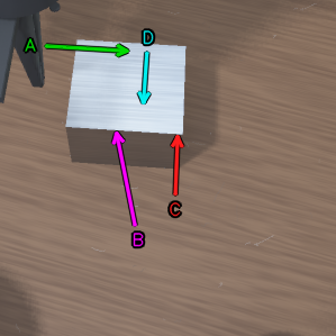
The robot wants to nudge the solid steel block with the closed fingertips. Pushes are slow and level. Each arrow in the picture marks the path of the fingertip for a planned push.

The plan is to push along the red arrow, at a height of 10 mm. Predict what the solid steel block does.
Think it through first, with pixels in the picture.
The push goes from (175, 194) to (177, 136).
In the picture, it goes mostly up.
The center of mass is at (127, 105). Projected to the push's height, it's at (127, 115).
The push's line passes right of the center of mass.
Pushing up, right of the center of mass, turns it counterclockwise.
Answer: It slides, and turns counterclockwise by about 25° (seen from above).
